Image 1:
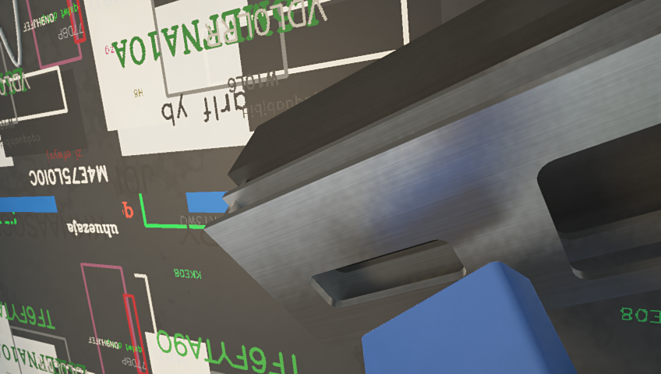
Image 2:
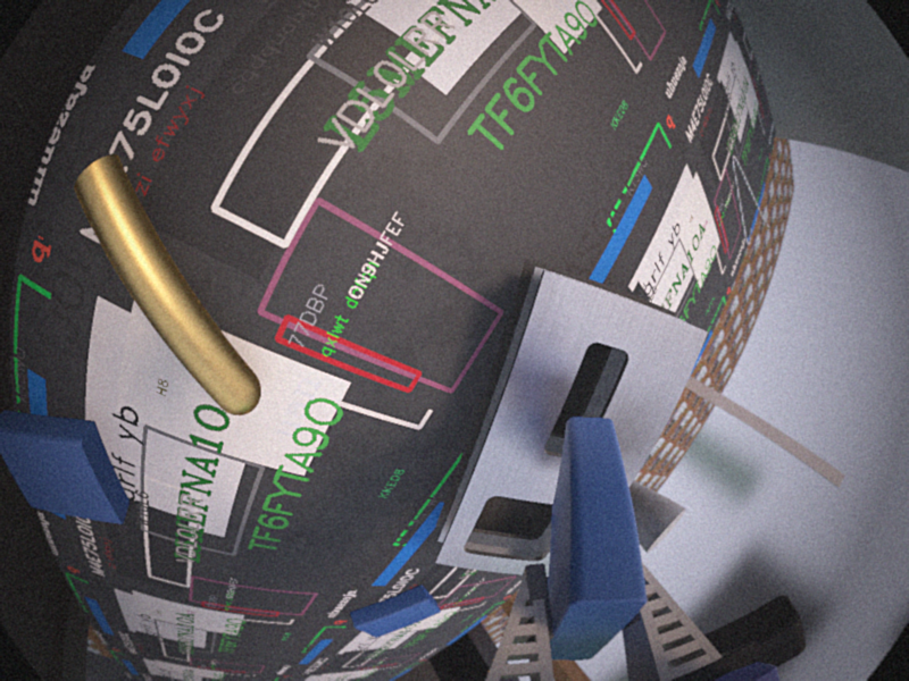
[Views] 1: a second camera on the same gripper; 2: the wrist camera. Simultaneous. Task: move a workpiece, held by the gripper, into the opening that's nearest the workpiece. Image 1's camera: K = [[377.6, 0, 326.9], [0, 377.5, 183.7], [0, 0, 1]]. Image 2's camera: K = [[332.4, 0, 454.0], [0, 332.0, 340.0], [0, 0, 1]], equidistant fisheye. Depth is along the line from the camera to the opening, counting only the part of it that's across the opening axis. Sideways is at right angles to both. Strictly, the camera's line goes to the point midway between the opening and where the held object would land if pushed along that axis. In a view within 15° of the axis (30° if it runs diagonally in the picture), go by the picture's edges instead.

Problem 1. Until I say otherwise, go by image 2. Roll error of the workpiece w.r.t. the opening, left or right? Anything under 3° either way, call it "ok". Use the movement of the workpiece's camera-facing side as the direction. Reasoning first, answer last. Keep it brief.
Across its leading end, its midline runs from (560, 468) to (600, 470)
Matched to the opening, that would run from (562, 464) to (598, 474)
So it's rolled about 18° left
=> left

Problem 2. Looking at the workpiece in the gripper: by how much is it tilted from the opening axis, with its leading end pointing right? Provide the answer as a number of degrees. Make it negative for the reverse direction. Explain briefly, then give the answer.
Leading end at (580, 469)
50 mm back along its center line: (585, 570)
If it were straight, that would be at (618, 562)
The difference has a component of 33.6 px left
At about 3.13 px/mm, that's 33.6 / 3.13 = 10.7 mm
Its back end leans asin(10.7 / 50) = 12° that way, so its leading end points right
=> 12

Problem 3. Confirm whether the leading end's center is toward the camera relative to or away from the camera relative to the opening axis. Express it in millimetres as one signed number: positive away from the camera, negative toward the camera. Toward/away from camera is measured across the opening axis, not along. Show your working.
Image 2: leading end at (580, 469), opening at (586, 406)
Image 1: leading end at (438, 311), opening at (382, 277)
Let g be the gap along the axis, d the offset away from image 2's camera, and s the offset to the right in image 2
s ≈ -15.3 mm
In image 2 it looks 22.1 mm out along the axis: 0.57 g + 0.82 d + 0.07 s = 22.1
In image 1 it looks 8.8 mm out along the axis: 0.78 g - 0.61 d - 0.13 s = 8.8
Solving: g = 20.0 mm, d = 14.4 mm
=> 14.4

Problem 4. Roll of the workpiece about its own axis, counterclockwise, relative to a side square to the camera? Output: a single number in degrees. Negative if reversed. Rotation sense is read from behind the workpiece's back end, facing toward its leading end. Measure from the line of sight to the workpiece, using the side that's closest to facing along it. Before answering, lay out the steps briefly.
Across its leading end, its midline runs from (560, 468) to (600, 470)
Square to the camera, that would run from (560, 472) to (601, 466)
So it's rolled about 13° clockwise
=> -13

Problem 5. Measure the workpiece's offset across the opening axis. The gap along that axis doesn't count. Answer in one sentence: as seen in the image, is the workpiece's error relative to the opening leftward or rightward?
Its error is leftward.

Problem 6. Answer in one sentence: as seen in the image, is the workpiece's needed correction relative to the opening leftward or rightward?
Its needed correction is rightward.
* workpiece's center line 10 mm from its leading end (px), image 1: (447, 342)
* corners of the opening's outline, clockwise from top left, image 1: (304, 278), (445, 236), (470, 276), (333, 309)
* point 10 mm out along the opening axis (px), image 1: (381, 299)
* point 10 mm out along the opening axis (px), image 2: (593, 417)
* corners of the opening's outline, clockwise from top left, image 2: (589, 339), (632, 352), (581, 460), (541, 453)
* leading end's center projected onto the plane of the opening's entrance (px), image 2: (569, 443)
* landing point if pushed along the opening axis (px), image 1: (434, 262)

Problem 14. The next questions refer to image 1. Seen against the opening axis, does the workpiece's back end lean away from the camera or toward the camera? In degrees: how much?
6° away

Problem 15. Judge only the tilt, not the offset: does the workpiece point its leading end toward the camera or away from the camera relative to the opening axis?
toward
